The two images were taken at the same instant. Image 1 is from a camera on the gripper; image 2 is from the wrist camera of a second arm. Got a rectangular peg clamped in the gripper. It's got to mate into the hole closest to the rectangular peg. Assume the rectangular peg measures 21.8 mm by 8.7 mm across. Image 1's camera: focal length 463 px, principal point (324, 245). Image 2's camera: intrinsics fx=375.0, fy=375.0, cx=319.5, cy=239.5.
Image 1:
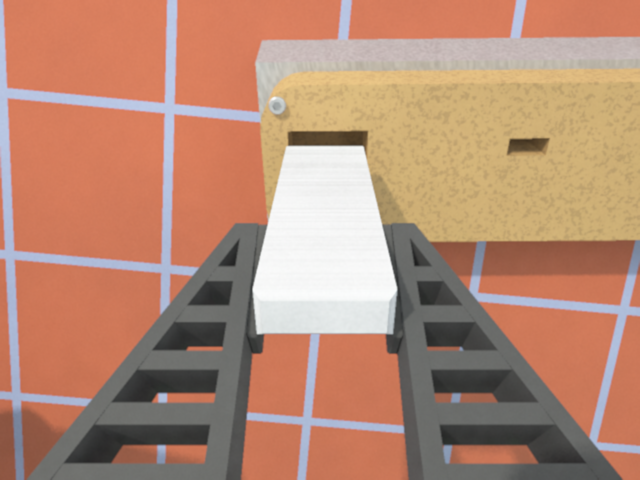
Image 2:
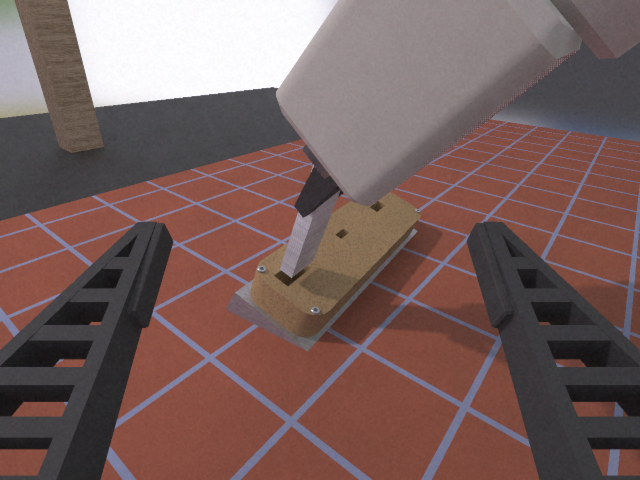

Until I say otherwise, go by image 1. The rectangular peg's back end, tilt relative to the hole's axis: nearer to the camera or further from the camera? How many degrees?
nearer, 1°

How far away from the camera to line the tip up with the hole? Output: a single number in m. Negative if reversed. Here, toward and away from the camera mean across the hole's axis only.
-0.001

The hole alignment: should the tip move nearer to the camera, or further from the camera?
nearer

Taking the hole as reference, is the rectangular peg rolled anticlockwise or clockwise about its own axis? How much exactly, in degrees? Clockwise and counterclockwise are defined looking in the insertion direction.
0°

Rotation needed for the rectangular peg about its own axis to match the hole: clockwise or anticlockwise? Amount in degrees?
0°

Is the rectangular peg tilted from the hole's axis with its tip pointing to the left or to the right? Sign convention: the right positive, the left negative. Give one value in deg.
0
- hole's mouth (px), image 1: (327, 148)
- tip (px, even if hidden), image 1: (324, 159)
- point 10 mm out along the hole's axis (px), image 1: (328, 160)
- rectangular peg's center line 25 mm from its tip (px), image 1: (324, 193)
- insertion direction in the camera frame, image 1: [0.00, -0.50, 0.86]
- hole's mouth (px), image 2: (293, 271)
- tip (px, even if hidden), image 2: (296, 266)
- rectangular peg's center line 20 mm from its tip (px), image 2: (305, 241)
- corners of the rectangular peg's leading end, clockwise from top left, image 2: (282, 270), (301, 256), (309, 262), (290, 277)
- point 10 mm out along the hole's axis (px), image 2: (297, 260)
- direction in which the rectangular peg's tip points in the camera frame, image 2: [-0.29, 0.74, 0.60]
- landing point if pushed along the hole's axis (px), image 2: (293, 273)
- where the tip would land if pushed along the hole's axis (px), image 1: (324, 152)
